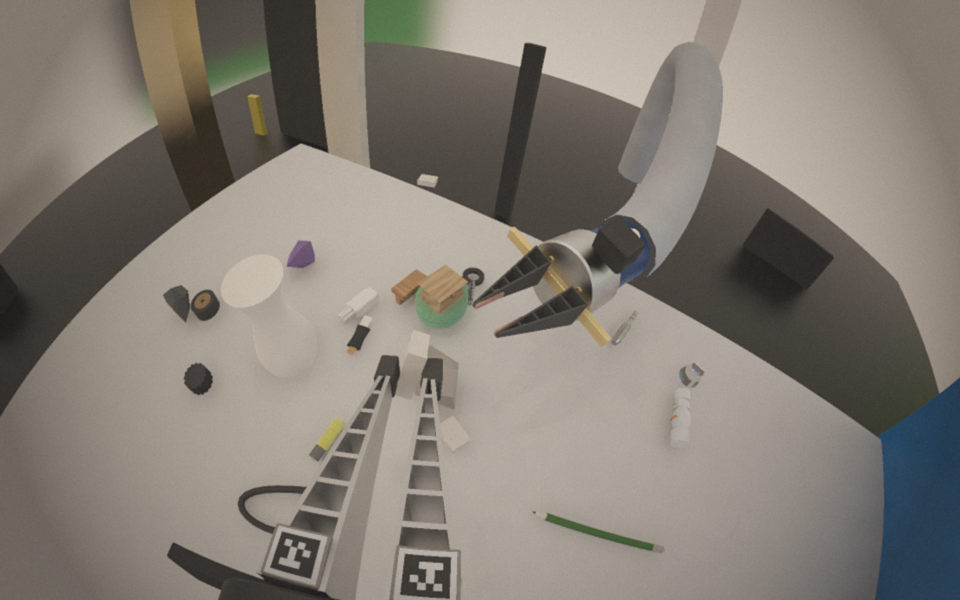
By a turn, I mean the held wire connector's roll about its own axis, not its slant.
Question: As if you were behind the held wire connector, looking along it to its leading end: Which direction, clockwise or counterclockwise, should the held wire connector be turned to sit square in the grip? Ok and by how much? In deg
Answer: 18.4° counterclockwise
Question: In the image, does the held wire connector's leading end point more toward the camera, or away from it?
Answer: Away
